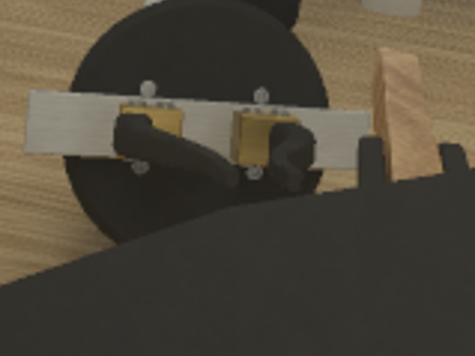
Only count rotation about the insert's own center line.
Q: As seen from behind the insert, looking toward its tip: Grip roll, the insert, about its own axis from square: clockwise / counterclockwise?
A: Clockwise
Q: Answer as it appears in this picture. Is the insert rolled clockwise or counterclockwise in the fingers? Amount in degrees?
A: Clockwise, 9 degrees
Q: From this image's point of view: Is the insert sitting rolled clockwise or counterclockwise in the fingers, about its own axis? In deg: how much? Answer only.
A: Clockwise, 9 degrees
